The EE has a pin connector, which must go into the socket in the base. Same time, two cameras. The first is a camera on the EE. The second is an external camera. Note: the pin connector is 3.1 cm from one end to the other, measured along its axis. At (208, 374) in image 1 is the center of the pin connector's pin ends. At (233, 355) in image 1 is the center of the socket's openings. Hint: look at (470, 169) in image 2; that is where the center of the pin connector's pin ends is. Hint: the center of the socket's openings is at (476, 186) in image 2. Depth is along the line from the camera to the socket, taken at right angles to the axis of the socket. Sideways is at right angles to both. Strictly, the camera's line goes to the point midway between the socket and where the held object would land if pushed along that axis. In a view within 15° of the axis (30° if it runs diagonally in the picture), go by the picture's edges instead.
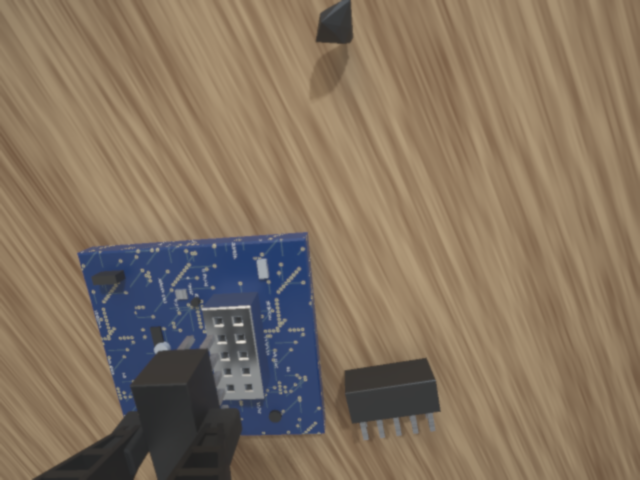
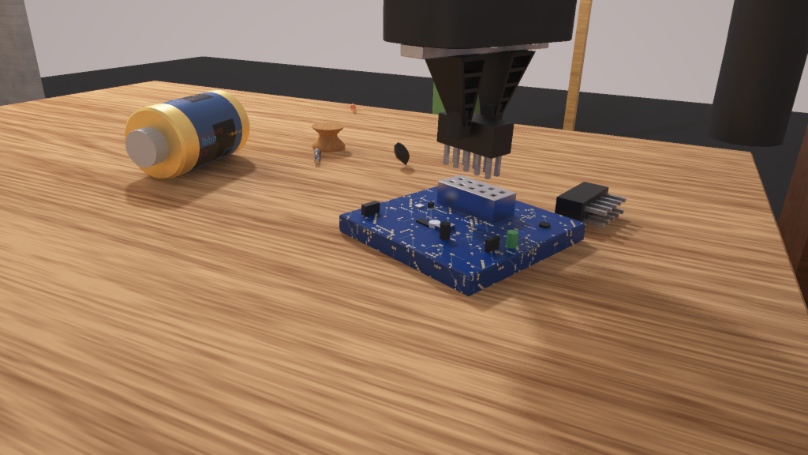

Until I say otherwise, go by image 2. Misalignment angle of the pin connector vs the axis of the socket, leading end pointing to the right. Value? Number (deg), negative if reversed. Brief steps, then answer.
Leading end at (470, 169)
30 mm back along its center line: (475, 118)
If it were straight, that would be at (474, 118)
The difference has a component of 1.0 px to the right
At about 1.79 px/mm, that's 1.0 / 1.79 = 0.6 mm
Its rear end leans asin(0.6 / 30) = 1° that way, so its leading end points to the left
=> -1
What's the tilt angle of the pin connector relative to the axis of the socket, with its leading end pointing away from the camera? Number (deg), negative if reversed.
1
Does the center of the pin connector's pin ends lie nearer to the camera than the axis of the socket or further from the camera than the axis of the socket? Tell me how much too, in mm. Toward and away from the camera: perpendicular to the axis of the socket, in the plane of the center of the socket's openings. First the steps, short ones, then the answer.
Image 2: leading end at (470, 169), socket at (476, 186)
Image 1: leading end at (208, 374), socket at (233, 355)
Let g be the gap along the axis, d the offset away from image 2's camera, and s the offset to the right in image 2
s ≈ -4.0 mm
In image 2 it looks 9.4 mm out along the axis: 0.95 g + 0.32 d = 9.4
In image 1 it looks 9.7 mm out along the axis: 0.61 g - 0.75 d + 0.26 s = 9.7
Solving: g = 11.6 mm, d = -4.9 mm
=> Nearer, 4.9 mm
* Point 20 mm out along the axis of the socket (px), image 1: (217, 388)
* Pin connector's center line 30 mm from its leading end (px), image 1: (173, 439)
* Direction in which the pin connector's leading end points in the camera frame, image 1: [0.05, -0.29, 0.96]
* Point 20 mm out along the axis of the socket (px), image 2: (478, 154)
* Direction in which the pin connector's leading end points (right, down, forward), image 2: [-0.04, 0.91, 0.41]
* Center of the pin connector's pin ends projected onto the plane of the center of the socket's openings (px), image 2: (469, 188)
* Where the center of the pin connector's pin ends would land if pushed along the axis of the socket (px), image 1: (218, 356)
